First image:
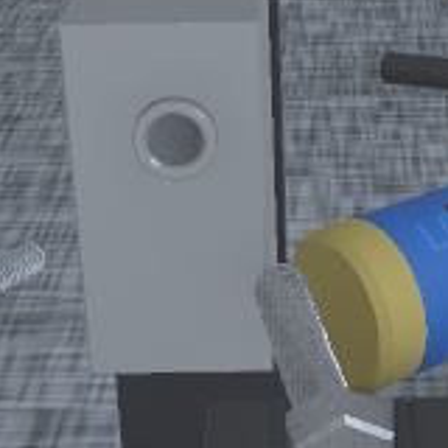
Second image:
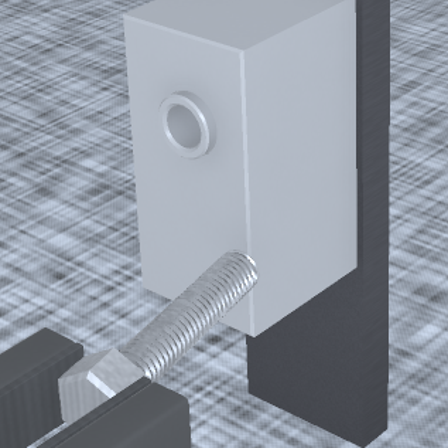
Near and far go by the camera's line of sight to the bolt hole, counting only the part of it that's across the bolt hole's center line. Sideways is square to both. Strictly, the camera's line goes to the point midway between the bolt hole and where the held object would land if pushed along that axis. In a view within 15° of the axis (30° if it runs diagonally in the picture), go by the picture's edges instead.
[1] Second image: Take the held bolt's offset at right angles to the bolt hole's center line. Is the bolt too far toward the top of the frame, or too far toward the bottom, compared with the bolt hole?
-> Too far toward the bottom
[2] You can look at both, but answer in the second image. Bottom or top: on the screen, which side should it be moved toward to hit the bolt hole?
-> top
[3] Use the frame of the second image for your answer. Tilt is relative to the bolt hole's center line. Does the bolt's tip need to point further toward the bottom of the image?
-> Yes
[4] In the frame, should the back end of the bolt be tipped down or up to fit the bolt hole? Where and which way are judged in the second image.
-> up
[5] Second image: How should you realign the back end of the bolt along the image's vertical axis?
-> Tilt it up
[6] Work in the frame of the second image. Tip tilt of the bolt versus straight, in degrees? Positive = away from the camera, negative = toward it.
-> +9.0°
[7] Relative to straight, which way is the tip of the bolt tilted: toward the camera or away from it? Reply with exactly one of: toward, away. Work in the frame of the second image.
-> away
